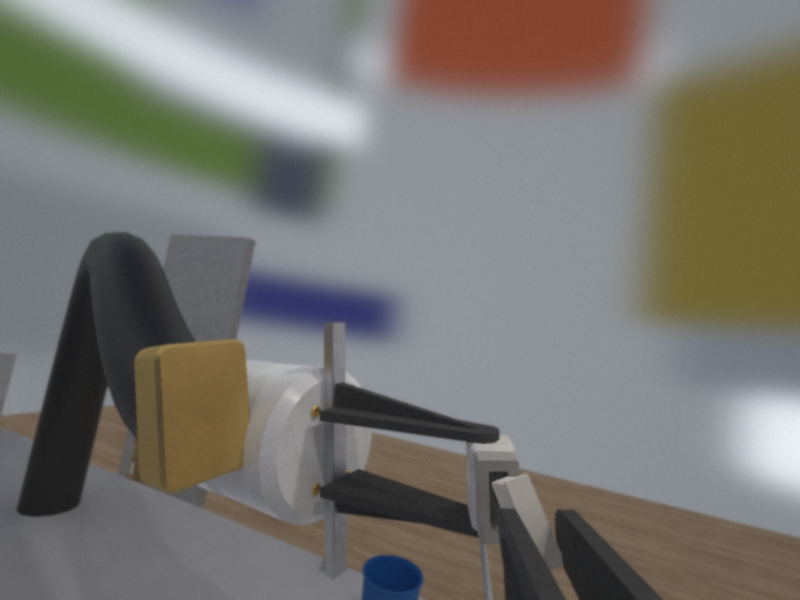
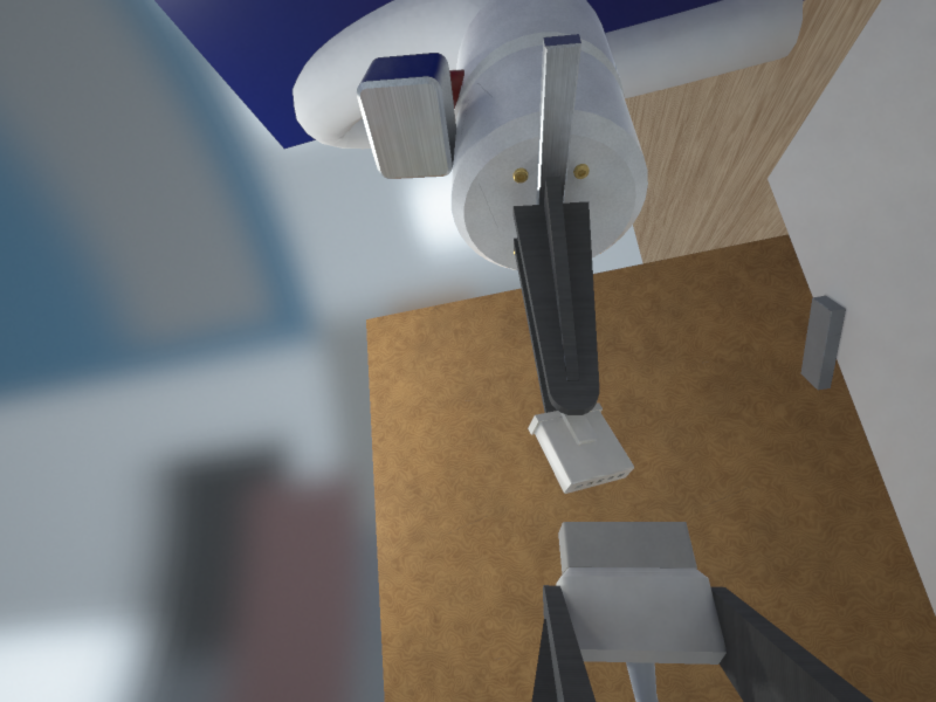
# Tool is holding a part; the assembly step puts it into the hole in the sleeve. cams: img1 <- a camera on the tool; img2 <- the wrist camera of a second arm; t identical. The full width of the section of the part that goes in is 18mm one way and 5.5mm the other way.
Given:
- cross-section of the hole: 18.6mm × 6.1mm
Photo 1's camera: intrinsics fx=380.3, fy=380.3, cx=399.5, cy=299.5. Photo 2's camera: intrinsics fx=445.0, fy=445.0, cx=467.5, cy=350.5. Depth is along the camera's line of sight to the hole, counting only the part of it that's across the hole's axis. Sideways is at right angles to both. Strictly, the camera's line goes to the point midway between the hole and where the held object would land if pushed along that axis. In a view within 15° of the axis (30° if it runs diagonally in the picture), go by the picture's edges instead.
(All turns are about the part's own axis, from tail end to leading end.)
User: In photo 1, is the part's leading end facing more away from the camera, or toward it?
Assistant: Away

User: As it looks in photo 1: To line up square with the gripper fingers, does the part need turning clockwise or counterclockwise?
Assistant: Clockwise
